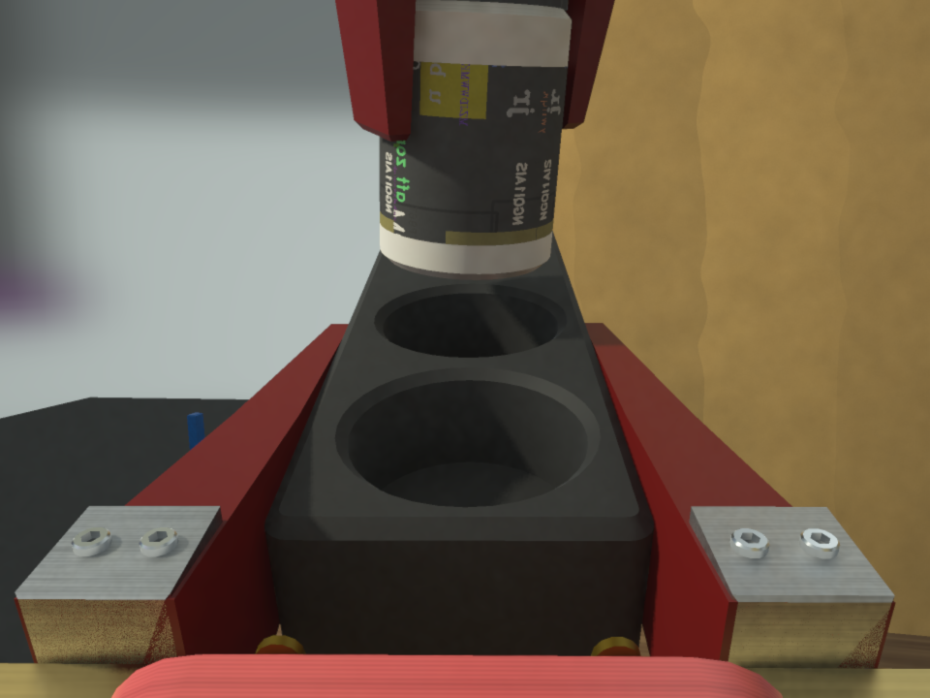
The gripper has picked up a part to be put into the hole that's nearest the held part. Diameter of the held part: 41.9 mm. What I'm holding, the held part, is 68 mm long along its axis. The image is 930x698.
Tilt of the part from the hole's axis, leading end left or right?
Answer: Left
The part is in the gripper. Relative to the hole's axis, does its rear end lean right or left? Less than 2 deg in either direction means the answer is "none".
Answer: Right
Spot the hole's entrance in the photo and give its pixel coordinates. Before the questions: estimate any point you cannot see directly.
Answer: x=470, y=316
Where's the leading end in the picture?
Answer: x=465, y=256
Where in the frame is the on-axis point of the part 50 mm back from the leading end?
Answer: x=474, y=36
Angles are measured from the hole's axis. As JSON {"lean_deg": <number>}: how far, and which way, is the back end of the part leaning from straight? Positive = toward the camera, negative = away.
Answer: {"lean_deg": -2}
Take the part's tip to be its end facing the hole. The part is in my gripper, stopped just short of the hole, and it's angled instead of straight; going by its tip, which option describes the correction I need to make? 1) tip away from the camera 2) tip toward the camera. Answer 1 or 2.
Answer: 1
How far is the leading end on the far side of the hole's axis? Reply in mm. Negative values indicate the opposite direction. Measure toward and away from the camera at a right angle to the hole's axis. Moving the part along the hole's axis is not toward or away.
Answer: 6.8
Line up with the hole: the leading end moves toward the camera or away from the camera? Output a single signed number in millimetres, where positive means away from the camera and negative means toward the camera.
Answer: -6.8
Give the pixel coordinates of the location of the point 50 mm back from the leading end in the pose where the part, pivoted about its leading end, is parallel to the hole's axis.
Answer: x=462, y=36
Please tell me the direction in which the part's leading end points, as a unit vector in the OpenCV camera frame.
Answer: [-0.04, 0.92, 0.39]
